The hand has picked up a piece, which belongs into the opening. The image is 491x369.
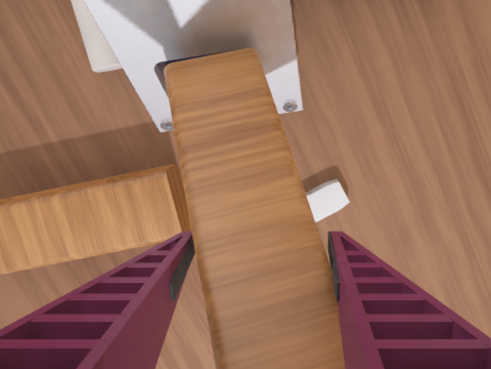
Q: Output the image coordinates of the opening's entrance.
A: (204, 77)
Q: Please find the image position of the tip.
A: (214, 77)
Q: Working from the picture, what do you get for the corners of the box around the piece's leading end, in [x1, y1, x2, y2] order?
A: [161, 46, 261, 106]
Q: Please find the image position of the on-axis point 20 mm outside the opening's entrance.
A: (205, 117)
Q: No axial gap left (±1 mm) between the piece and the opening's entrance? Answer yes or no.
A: No
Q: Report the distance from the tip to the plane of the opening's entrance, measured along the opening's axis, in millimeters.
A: 6.7
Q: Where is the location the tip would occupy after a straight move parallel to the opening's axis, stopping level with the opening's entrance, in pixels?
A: (214, 64)
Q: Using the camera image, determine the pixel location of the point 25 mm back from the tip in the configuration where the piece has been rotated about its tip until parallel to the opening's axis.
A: (216, 131)
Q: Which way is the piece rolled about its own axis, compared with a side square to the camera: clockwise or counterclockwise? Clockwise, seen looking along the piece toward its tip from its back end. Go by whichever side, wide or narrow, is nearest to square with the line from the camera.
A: Clockwise
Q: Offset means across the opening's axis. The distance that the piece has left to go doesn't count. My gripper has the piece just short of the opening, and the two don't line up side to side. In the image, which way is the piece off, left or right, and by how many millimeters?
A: Right, 3.7 mm
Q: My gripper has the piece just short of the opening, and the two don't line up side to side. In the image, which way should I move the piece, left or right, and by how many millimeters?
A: Left, 3.7 mm
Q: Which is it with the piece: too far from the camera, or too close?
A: Too close to the camera, 6.8 mm.
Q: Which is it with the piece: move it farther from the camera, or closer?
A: Move it farther from the camera, 6.8 mm.
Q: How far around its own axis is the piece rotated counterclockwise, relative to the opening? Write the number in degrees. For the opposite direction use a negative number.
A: -6
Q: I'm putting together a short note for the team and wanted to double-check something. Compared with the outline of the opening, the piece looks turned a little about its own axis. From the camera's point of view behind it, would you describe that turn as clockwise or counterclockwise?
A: Clockwise
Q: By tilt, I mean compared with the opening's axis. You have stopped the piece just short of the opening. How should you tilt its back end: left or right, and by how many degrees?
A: Left, 9°
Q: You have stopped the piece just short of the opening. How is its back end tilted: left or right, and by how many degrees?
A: Right, 9°
